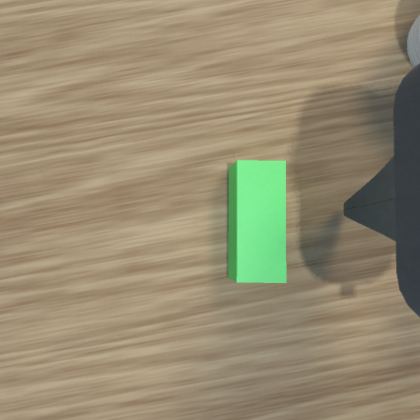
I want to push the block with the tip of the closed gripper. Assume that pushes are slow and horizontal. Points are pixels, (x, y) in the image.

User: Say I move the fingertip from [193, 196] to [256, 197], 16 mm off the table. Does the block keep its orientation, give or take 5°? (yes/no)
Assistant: no
